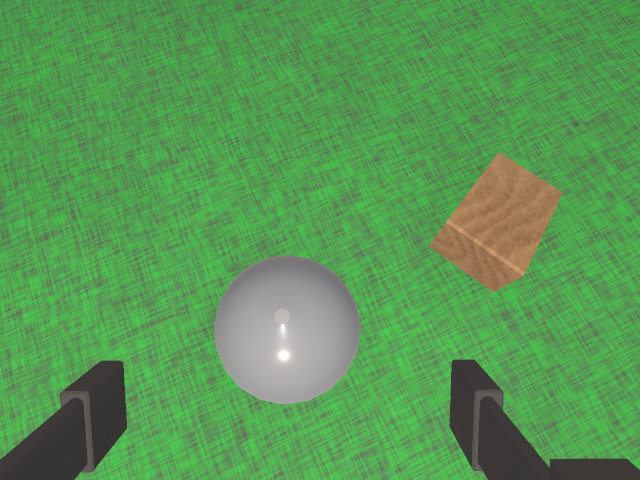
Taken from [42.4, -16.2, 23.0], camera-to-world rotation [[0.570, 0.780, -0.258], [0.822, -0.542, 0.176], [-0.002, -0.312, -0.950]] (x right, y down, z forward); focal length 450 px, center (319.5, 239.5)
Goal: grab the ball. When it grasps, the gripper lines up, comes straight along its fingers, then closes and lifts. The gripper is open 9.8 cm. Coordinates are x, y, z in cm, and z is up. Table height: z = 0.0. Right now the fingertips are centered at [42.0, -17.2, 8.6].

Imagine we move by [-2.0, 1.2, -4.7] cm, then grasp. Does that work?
Yes
